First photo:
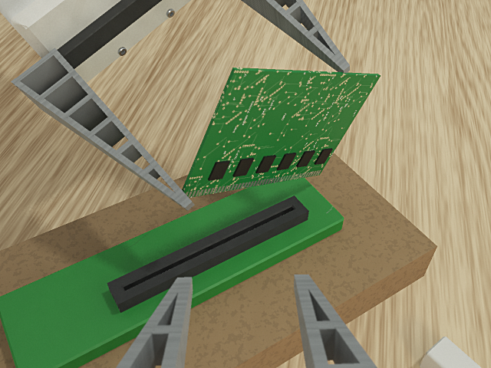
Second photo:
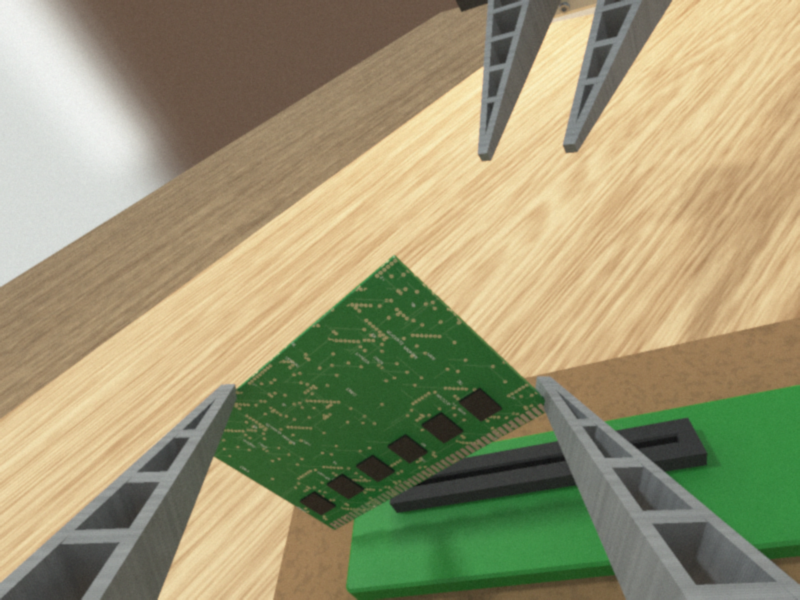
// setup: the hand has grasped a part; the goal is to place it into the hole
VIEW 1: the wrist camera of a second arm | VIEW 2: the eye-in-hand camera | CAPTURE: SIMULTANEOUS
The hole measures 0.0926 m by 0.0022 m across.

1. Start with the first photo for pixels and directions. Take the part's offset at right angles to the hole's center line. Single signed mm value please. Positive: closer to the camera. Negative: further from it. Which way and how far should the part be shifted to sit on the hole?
22.8

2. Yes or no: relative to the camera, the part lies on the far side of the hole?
Yes

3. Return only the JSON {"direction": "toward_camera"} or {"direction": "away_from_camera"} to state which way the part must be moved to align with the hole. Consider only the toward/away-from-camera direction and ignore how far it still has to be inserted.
{"direction": "toward_camera"}

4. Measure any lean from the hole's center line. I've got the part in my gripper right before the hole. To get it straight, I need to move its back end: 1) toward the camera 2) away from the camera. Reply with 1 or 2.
1

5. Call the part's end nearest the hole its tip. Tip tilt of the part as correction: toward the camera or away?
As correction, the tip should be tilted 7° away from the camera.

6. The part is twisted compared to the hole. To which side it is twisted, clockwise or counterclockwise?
Counterclockwise

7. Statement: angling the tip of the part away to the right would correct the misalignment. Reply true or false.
true

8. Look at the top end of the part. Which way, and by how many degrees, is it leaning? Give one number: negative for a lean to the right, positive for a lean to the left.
-22°

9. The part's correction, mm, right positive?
-21.4 mm

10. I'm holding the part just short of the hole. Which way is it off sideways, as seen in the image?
Right.

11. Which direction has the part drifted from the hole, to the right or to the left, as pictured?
It has drifted to the right.
